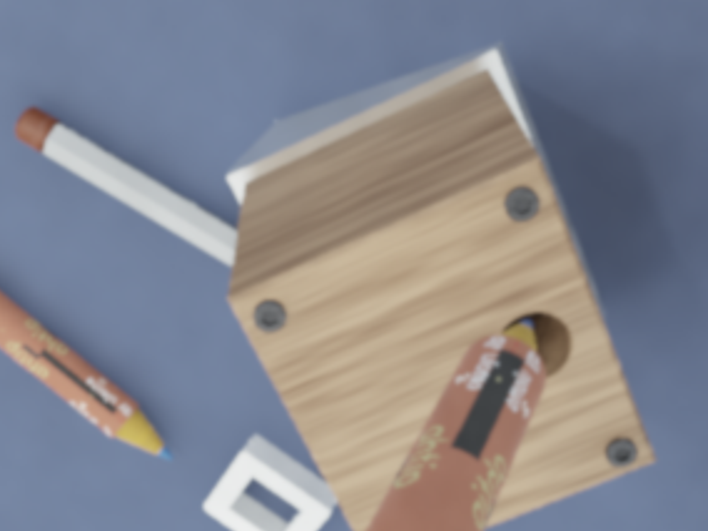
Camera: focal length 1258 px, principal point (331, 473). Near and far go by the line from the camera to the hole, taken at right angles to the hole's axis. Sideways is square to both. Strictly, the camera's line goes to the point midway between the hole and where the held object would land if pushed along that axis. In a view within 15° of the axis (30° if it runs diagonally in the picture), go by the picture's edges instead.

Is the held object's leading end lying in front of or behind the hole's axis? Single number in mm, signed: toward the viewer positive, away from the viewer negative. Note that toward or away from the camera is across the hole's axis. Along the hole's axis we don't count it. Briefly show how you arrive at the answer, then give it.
Leading end at (527, 323), hole at (534, 347)
Gap along the axis ≈ 22.7 mm
Pushed straight in, it lands at (507, 271)
Its miss has a component of 80.3 px toward the viewer
Scale that way ≈ 5.26 px/mm
Offset = 80.3 / 5.26 = 15.3 mm
=> 15.3
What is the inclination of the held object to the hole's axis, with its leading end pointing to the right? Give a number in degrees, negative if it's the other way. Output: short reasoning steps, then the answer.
Leading end at (527, 323)
50 mm back along its center line: (443, 494)
If it were straight, that would be at (590, 485)
The difference has a component of 140.9 px to the left
At about 8.23 px/mm, that's 140.9 / 8.23 = 17.1 mm
Its tail end leans asin(17.1 / 50) = 20° that way, so its leading end points to the right
=> 20
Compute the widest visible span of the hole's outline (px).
77 px
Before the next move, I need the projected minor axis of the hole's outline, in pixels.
68 px
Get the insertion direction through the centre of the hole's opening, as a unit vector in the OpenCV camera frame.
[-0.02, -0.50, 0.87]
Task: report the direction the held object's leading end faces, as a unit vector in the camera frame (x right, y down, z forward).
[0.33, -0.52, 0.79]
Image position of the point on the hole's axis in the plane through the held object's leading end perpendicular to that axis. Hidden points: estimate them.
(556, 404)
